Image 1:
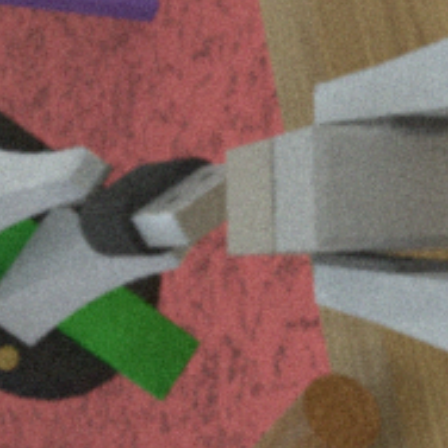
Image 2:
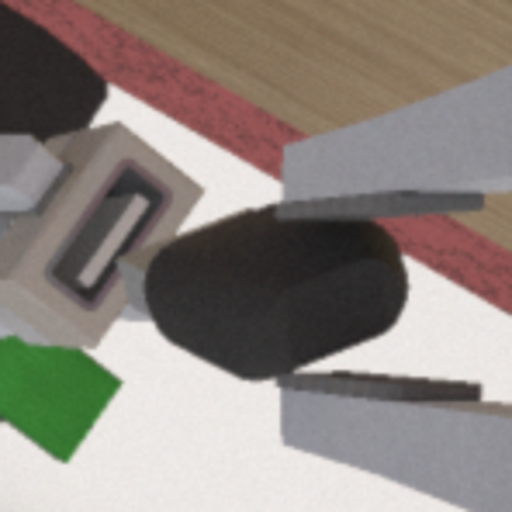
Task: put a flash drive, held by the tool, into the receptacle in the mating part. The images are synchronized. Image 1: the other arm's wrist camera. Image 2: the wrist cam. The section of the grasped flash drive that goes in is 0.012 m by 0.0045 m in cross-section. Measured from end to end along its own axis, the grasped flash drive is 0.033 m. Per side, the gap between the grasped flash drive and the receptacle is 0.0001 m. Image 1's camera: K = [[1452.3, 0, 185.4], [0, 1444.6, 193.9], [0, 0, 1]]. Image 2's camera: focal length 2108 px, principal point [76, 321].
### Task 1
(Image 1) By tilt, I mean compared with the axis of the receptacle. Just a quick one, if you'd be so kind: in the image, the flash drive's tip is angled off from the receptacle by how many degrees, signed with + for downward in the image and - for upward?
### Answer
+2.7°
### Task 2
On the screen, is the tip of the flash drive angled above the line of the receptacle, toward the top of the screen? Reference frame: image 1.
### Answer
No
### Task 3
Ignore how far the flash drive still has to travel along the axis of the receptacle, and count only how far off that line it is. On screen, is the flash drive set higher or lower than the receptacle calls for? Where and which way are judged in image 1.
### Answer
higher
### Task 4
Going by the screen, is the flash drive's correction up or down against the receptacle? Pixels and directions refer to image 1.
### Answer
The correction is down on the screen.
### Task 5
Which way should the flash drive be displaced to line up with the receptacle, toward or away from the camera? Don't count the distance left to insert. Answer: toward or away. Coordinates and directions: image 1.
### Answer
away
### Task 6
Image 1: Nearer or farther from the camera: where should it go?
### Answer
farther
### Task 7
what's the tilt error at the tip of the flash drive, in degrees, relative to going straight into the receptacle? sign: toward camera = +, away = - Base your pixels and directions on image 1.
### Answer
-7.4°
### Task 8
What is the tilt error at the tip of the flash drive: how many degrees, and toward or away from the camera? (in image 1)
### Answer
7.4° away from the camera
